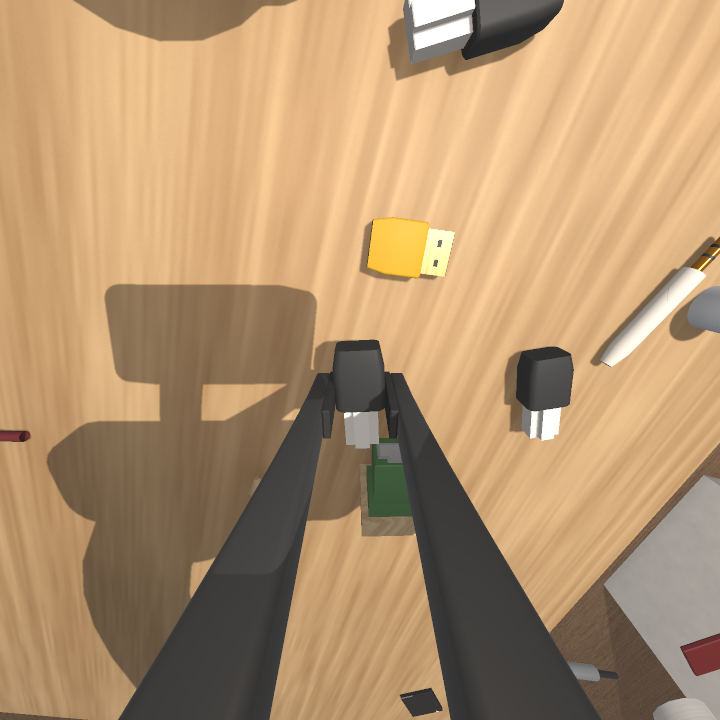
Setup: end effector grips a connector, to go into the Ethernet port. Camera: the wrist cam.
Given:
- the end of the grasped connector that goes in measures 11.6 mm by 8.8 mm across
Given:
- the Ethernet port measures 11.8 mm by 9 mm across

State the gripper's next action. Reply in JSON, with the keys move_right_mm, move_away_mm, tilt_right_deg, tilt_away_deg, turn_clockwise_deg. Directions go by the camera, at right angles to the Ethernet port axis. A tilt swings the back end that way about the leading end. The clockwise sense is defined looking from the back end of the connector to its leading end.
{"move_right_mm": 12.4, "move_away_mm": 2.7, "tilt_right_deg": 3, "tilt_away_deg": 0, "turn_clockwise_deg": -1}
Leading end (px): (362, 439)
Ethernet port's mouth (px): (395, 450)
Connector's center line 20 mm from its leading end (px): (359, 390)
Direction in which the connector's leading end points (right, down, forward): [0.05, 0.93, 0.37]
